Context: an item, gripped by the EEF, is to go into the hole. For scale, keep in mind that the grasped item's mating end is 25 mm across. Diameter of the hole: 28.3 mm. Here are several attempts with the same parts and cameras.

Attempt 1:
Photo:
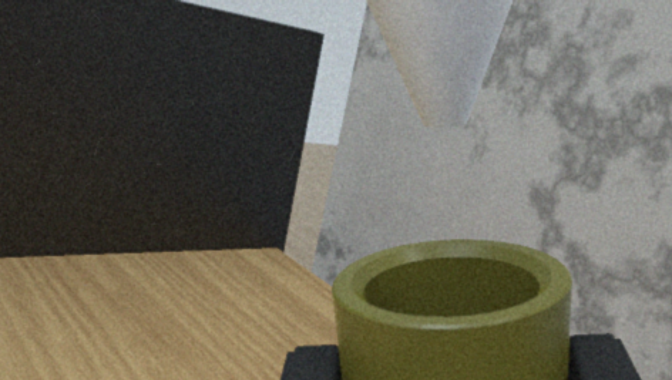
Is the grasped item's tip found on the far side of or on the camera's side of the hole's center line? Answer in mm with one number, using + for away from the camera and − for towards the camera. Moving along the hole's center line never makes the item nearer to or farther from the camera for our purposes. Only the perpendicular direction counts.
0
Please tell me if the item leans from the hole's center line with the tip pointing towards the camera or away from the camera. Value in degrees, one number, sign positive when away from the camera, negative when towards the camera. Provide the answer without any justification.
0
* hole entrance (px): [450, 275]

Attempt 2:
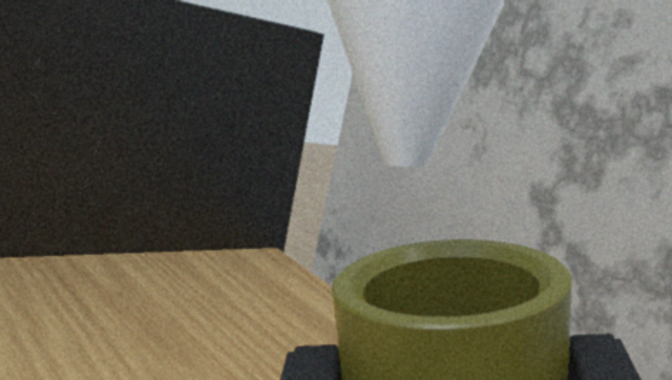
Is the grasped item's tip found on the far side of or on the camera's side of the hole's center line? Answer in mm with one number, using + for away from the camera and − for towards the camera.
1
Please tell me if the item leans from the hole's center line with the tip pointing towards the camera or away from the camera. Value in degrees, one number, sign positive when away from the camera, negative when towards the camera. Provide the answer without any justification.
-8
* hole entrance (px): [450, 275]

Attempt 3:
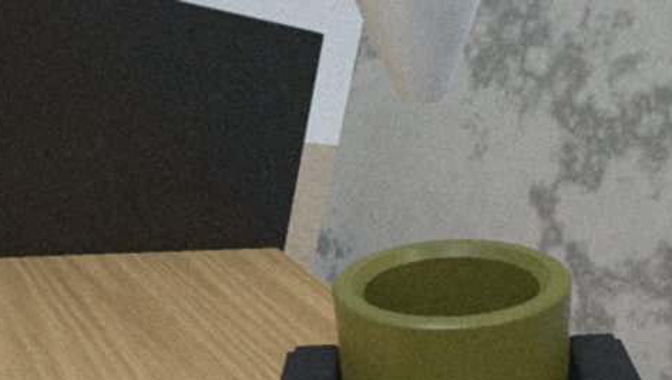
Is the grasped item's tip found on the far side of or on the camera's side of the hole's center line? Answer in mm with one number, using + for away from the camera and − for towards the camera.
1
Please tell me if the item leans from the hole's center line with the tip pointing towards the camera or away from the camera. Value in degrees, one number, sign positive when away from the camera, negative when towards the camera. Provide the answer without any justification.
0
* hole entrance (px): [450, 275]
